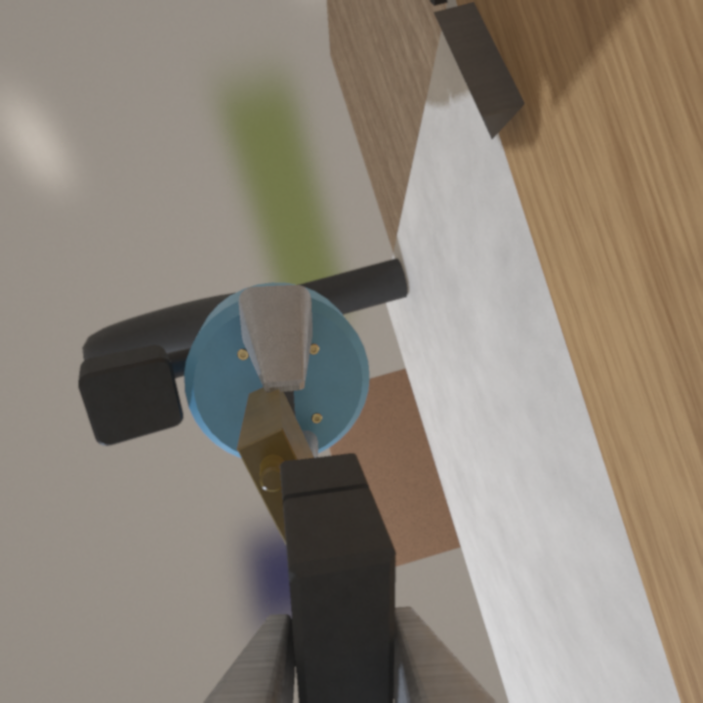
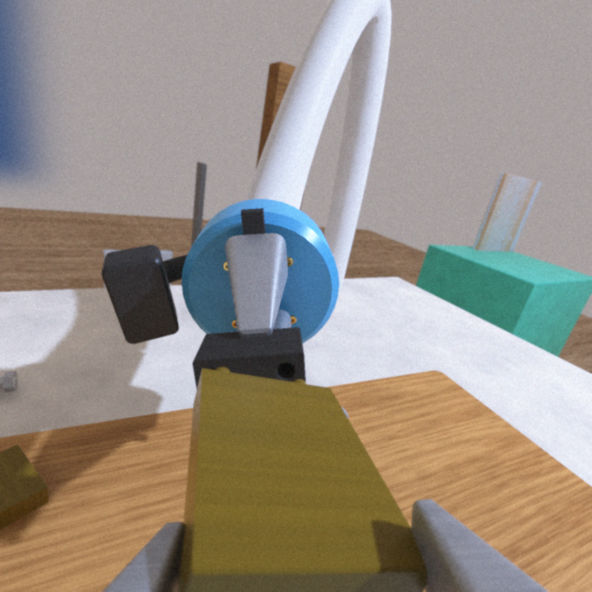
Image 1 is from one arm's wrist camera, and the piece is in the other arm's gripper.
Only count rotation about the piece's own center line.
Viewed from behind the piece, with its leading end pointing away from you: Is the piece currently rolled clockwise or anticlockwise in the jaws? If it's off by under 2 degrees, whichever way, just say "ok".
Clockwise

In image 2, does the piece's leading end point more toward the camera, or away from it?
Away
